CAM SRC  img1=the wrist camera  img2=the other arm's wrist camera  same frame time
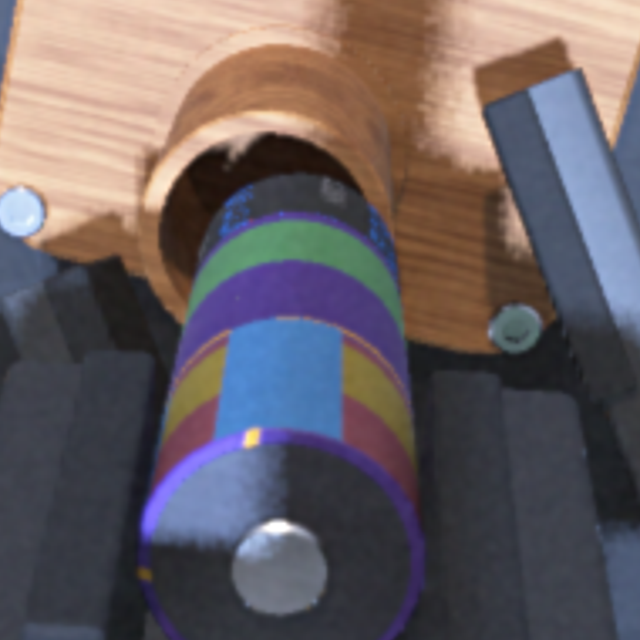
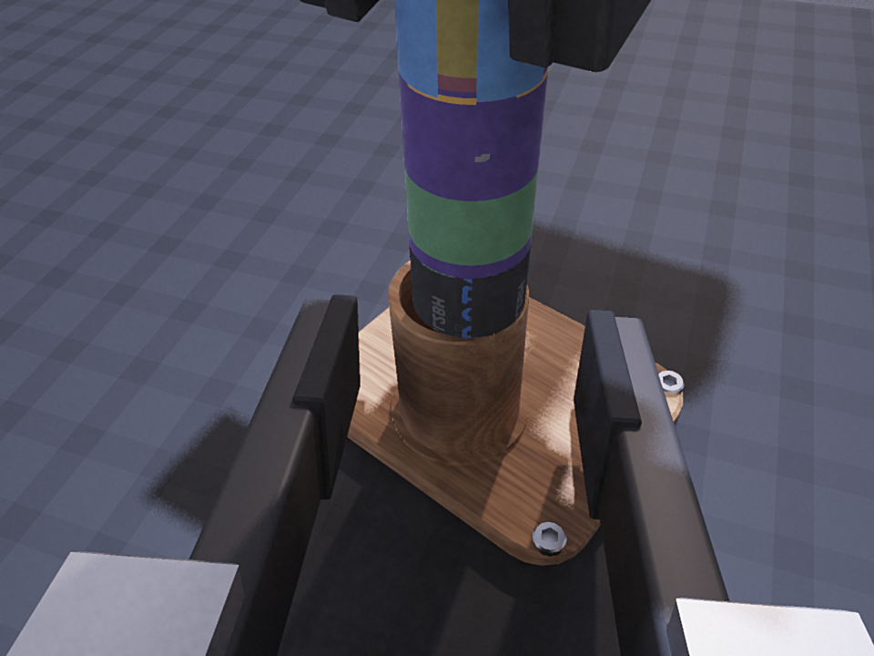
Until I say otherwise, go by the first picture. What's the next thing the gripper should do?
Move the grasped part 0.39 cm left and 0.24 cm to the near side. Then push it straight in.
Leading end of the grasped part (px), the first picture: (297, 269)
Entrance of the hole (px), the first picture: (265, 237)
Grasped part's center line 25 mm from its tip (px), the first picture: (292, 350)
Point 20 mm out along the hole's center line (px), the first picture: (255, 296)
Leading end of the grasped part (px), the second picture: (468, 297)
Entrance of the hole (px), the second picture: (458, 290)
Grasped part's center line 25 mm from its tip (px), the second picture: (470, 187)
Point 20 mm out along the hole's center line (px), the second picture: (457, 206)
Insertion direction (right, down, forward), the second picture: [0.03, 0.69, 0.73]
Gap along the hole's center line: 0.21 cm
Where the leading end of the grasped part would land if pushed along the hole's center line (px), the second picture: (468, 305)
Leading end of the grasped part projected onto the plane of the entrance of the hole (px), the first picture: (298, 263)
